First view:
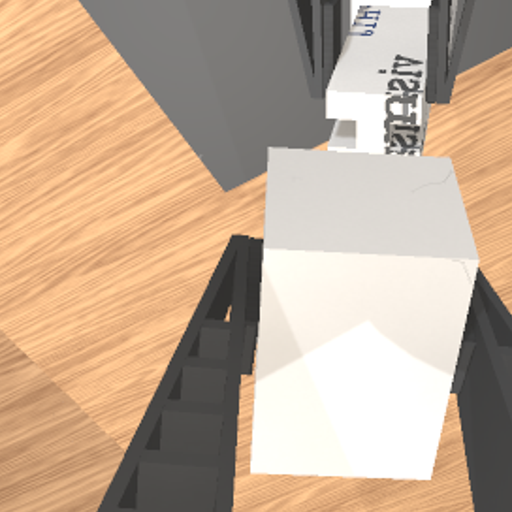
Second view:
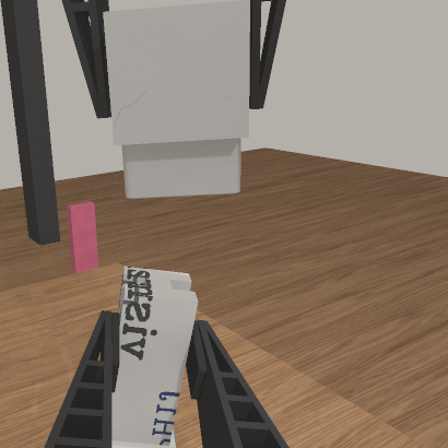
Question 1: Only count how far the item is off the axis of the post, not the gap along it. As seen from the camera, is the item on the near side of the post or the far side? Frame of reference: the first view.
far
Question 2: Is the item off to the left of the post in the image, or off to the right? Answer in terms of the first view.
It's off to the left.
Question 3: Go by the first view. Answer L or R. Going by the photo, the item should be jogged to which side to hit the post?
R
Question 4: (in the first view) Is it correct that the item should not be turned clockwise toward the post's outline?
Yes
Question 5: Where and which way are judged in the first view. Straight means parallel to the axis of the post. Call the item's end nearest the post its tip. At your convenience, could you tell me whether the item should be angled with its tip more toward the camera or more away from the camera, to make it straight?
Toward
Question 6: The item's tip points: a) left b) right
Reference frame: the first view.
a
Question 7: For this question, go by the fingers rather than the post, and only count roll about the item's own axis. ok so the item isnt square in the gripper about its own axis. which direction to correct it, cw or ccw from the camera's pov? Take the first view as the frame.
cw
